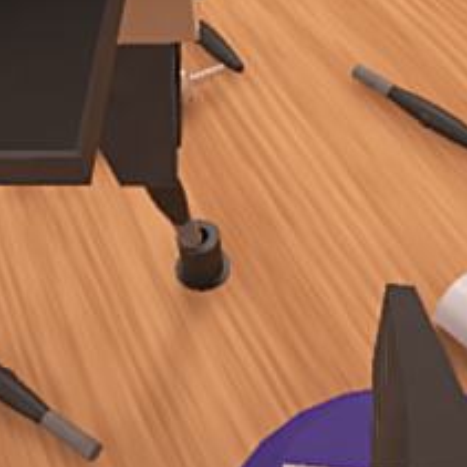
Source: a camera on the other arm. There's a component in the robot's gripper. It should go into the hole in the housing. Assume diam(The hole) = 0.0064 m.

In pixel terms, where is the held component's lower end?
(191, 238)
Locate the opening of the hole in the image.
(197, 235)
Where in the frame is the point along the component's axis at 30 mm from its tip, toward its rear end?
(170, 198)
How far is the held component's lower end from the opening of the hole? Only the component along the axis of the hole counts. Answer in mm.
2.7 mm
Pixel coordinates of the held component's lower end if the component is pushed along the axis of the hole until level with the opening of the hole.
(192, 244)
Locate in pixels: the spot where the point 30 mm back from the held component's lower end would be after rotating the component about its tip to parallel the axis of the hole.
(179, 165)
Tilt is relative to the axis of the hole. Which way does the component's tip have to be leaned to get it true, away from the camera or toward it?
Toward
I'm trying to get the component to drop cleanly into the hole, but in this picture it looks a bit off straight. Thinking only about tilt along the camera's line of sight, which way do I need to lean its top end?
Away from the camera
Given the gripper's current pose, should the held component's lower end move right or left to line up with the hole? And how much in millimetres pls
right, 1.9 mm
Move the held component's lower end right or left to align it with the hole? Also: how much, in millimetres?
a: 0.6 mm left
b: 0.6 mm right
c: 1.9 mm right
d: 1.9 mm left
c
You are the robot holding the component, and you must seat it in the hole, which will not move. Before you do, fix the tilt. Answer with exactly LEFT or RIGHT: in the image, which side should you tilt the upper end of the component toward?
RIGHT
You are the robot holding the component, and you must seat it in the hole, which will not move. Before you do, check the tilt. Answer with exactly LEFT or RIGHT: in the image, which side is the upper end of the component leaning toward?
LEFT
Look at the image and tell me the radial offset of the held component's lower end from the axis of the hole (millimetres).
3.2 mm
